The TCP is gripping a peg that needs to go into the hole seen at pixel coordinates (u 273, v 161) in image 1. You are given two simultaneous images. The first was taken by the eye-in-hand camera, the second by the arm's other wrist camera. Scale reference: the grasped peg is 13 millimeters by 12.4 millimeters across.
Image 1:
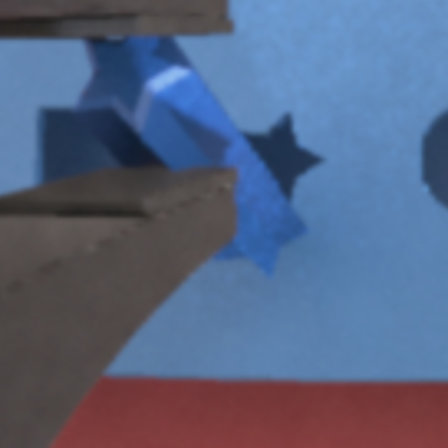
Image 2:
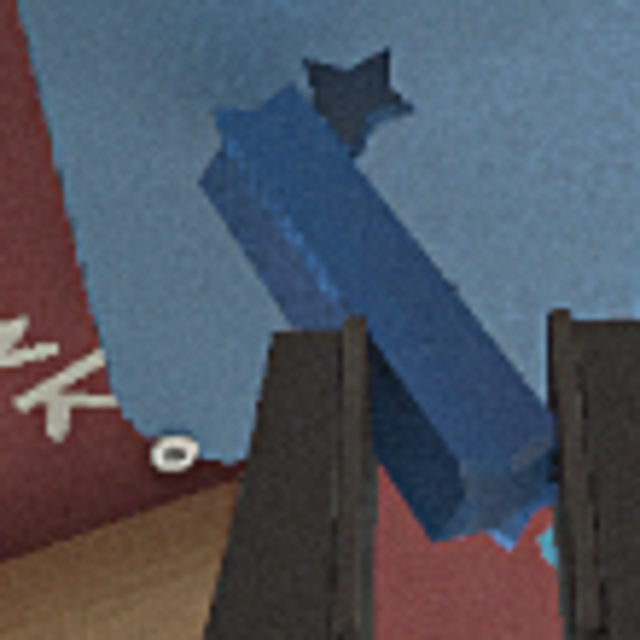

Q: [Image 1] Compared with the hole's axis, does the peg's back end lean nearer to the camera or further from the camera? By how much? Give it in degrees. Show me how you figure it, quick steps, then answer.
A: Leading end at [260, 233]
50 mm back along its center line: [129, 74]
If it were straight, that would be at [123, 201]
The difference has a component of 39.5 px further from the camera
At about 9.47 px/mm, that's 39.5 / 9.47 = 4.2 mm
Its back end leans asin(4.2 / 50) = 5° that way, so its leading end points nearer to the camera
So: Further, 5 deg
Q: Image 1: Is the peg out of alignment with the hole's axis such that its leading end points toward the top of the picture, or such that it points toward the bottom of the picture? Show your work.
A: Leading end at [260, 233]
50 mm back along its center line: [129, 74]
If it were straight, that would be at [123, 201]
The difference has a component of 122.5 px toward the top of the picture
At about 10.35 px/mm, that's 122.5 / 10.35 = 11.8 mm
Its back end leans asin(11.8 / 50) = 14° that way, so its leading end points toward the bottom of the picture
So: Down
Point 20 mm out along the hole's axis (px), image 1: [230, 142]
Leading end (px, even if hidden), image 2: [255, 138]
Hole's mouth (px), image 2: [350, 103]
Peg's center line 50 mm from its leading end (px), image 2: [505, 488]
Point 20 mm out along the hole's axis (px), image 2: [389, 231]
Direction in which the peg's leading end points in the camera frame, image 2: [-0.41, -0.61, 0.67]
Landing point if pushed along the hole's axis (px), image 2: [249, 114]
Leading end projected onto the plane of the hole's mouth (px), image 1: [268, 235]
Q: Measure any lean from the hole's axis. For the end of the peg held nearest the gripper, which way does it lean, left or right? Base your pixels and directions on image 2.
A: right
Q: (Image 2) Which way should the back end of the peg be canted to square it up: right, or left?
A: It should be canted left.
